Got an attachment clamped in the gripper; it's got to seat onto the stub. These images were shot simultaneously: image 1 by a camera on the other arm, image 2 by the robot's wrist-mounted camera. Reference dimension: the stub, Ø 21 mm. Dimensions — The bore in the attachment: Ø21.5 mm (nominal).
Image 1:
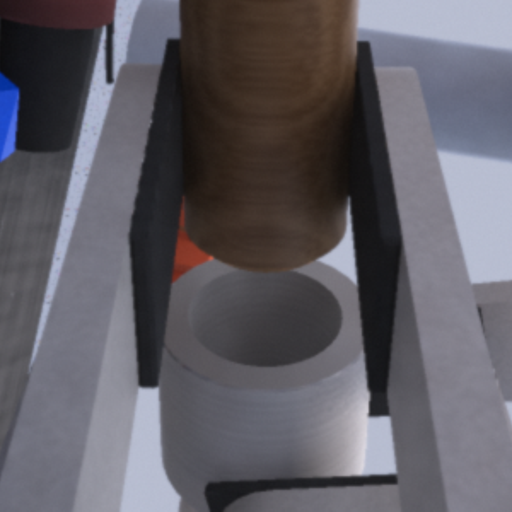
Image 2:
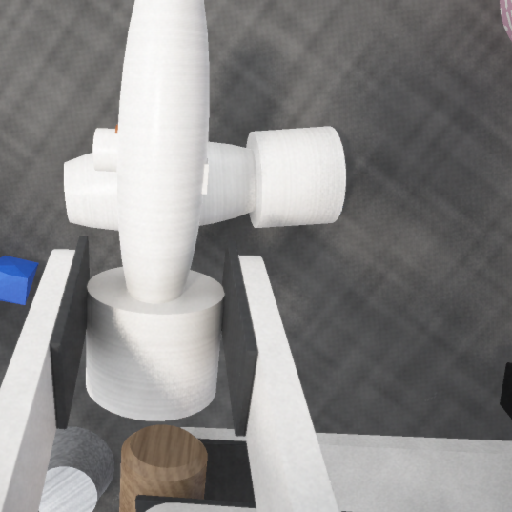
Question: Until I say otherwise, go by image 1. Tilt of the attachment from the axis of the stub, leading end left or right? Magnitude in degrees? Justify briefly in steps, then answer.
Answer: Leading end at [265, 313]
20 mm back along its center line: [263, 422]
If it were straight, that would be at [263, 422]
The difference has a component of 0.0 px right
At about 6.78 px/mm, that's 0.0 / 6.78 = 0.0 mm
Its tail end leans asin(0.0 / 20) = 0° that way
Final answer: 0°

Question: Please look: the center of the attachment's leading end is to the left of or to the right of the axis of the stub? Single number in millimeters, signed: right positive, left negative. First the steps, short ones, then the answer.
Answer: Leading end at [265, 313], stub at [265, 232]
Gap along the axis ≈ 16.2 mm
Pushed straight on, it lands at [267, 215]
Its miss has a component of 1.5 px right
Scale that way ≈ 7.62 px/mm
Offset = 1.5 / 7.62 = 0.2 mm
Final answer: 0.2

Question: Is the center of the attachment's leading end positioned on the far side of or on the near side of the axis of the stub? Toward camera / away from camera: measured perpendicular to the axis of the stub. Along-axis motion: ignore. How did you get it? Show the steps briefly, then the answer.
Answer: Image 1: leading end at [265, 313], stub at [265, 232]
Image 2: leading end at [150, 384], stub at [164, 445]
Let g be the gap along the axis, d the offset away from image 1's camera, and s the offset to the right in image 1
s ≈ 0.2 mm
In image 1 it looks 11.1 mm out along the axis: 0.82 g - 0.57 d = 11.1
In image 2 it looks -4.0 mm across the axis (right is positive): -1.0 d - 0.08 s = -4.0
Solving: g = 16.3 mm, d = 4.0 mm
Final answer: far side
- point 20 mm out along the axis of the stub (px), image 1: [263, 354]
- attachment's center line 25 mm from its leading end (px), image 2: [155, 284]
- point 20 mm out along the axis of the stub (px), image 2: [169, 371]
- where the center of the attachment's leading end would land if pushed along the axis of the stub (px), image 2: [148, 443]
